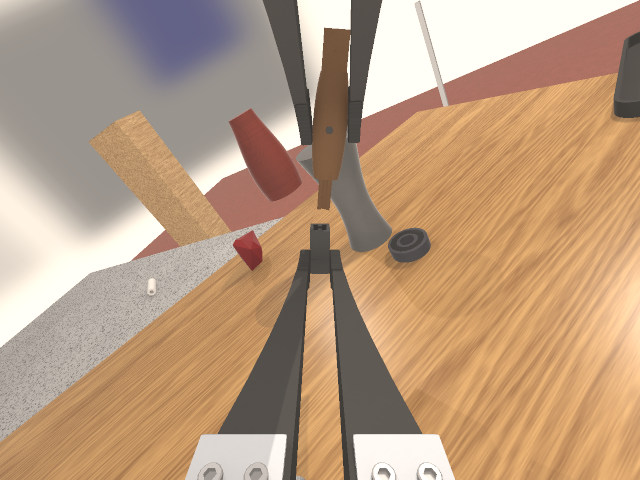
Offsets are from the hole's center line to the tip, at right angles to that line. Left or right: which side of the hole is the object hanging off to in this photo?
right
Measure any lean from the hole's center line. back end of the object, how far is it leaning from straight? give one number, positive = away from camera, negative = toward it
+5°
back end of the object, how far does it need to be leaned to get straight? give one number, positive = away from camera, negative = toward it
-5°
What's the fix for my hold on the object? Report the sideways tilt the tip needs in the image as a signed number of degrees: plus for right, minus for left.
4°
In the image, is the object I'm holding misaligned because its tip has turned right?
No
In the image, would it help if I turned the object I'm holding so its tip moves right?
Yes
